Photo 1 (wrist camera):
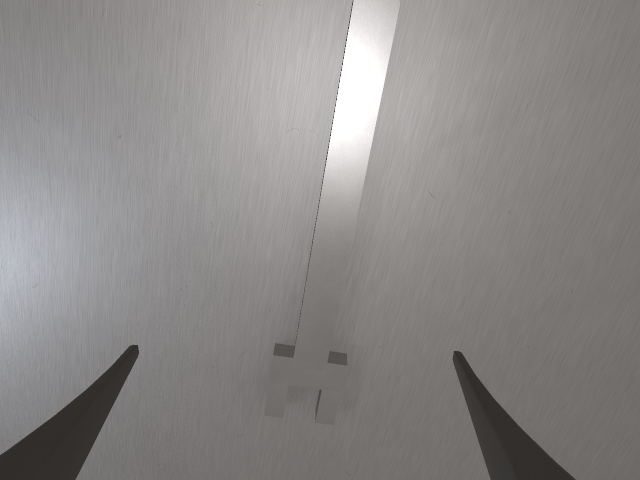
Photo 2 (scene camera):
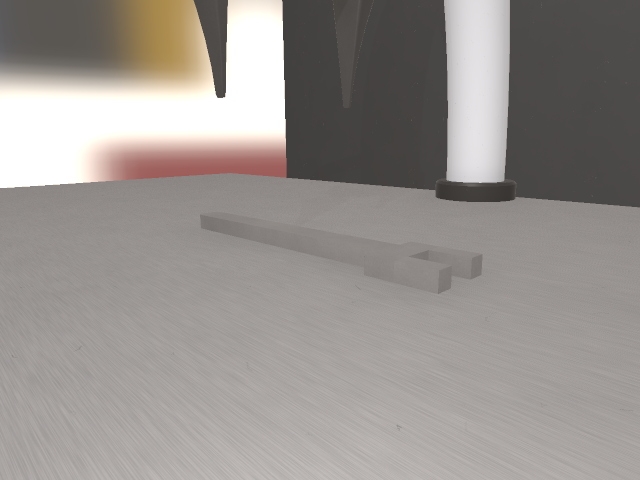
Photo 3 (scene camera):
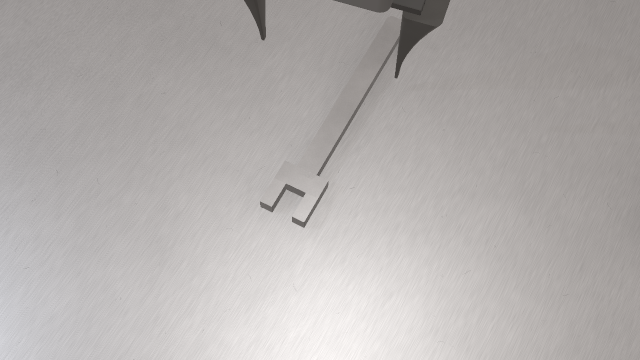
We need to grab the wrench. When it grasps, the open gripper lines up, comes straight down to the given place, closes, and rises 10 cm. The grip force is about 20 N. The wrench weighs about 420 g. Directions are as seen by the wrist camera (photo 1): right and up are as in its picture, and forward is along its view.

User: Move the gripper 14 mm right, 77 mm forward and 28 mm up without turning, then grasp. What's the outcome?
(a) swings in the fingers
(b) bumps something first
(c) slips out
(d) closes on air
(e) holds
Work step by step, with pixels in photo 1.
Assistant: Open fingertips: (223, 259) and (436, 263)
Their height above the table: 7 mm
Way in: clear.
The fingers overlap it by 4 mm from their tips.
Width at the pads: 19 mm
Once gripped, the pads press on it about 10° from head-on.
Weight: about 420 g
Center of mass: (328, 259), 1 mm horizontally from the middle of where it's gripped
The pads can hold that.
Answer: e

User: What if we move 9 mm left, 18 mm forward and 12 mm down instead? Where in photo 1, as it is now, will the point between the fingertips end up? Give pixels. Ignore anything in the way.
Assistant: (274, 371)

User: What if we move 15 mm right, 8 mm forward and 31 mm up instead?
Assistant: (337, 260)

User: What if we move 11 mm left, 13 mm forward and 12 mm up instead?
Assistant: (268, 311)
